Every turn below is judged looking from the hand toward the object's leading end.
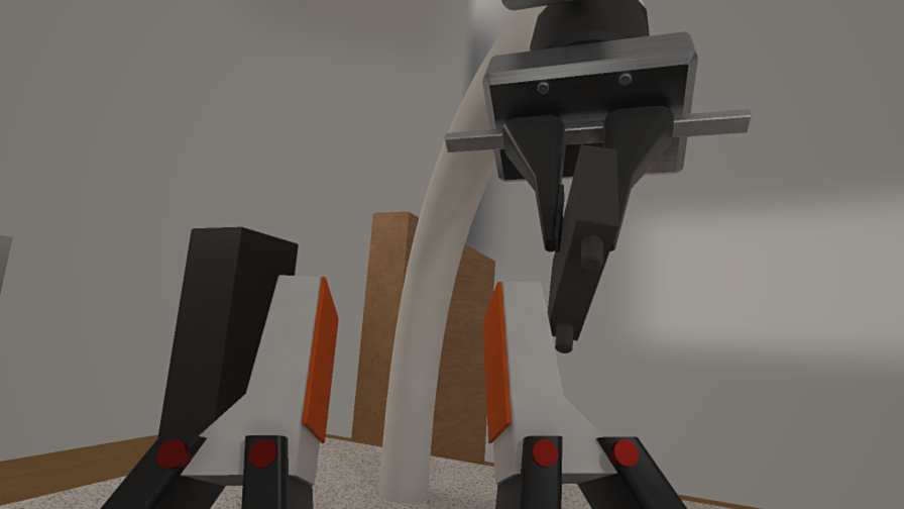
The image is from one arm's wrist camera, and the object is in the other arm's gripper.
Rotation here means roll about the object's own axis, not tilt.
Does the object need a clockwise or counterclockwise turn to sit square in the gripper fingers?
Clockwise
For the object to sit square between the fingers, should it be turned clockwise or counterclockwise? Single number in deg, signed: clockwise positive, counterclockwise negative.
13
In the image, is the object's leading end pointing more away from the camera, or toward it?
Toward
